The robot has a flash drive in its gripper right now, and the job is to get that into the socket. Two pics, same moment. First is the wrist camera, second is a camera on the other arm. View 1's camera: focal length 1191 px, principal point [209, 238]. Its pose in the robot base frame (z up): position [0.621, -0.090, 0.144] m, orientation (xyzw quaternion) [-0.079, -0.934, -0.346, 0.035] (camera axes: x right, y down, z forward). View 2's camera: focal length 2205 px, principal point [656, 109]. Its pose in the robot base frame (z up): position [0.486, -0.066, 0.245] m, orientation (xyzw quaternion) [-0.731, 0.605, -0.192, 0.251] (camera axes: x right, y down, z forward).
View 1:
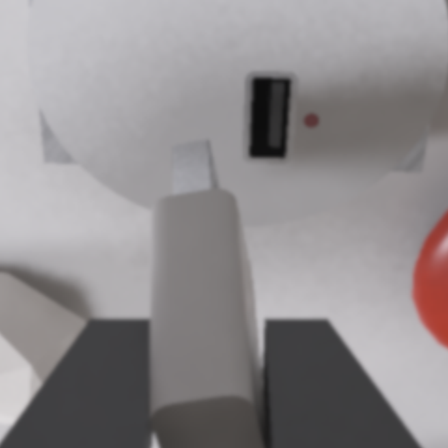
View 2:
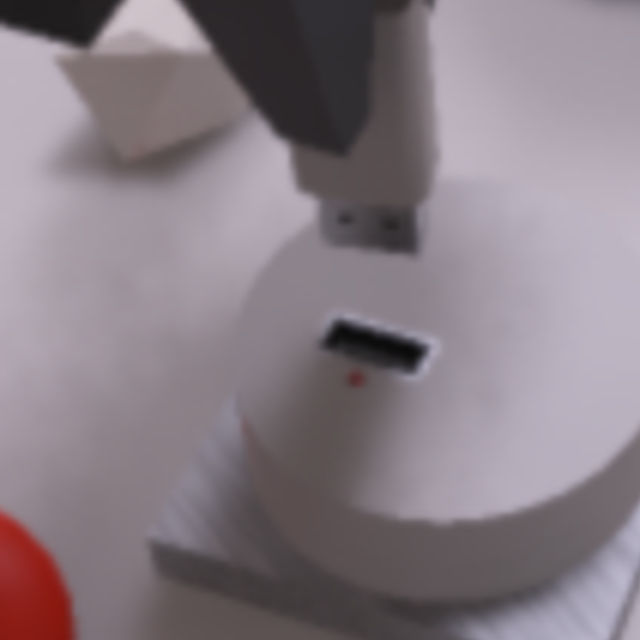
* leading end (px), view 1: [199, 180]
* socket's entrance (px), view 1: [269, 118]
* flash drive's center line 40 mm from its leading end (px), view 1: [211, 426]
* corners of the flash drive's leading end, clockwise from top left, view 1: [172, 144], [209, 137], [226, 214], [191, 220]
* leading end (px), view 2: [376, 236]
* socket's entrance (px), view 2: [375, 346]
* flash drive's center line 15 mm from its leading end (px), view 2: [365, 155]
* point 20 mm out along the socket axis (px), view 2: [363, 233]
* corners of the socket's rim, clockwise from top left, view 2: [336, 316], [432, 344], [416, 376], [318, 347]
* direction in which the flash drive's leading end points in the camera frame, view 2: [-0.02, 0.66, 0.75]
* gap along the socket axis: 9 mm
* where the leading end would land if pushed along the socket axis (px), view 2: [381, 287]
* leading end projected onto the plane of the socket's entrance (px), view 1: [202, 137]

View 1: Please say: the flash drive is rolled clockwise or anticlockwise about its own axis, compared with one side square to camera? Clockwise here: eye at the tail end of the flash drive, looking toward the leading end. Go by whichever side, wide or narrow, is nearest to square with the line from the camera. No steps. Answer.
anticlockwise

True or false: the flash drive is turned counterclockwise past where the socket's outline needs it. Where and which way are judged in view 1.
True

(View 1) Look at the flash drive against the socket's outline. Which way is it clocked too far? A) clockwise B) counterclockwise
B

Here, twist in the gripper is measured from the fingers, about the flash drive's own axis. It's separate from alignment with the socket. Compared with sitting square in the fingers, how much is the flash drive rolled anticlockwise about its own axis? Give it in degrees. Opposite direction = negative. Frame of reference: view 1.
+10

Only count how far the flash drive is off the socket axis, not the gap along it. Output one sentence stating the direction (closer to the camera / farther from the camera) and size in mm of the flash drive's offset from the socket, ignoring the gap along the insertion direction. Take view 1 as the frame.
The flash drive is 3 mm farther from the camera.

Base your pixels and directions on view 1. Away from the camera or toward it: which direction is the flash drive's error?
Away from the camera.

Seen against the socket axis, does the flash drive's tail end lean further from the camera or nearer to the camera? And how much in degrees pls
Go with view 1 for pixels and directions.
nearer, 1°
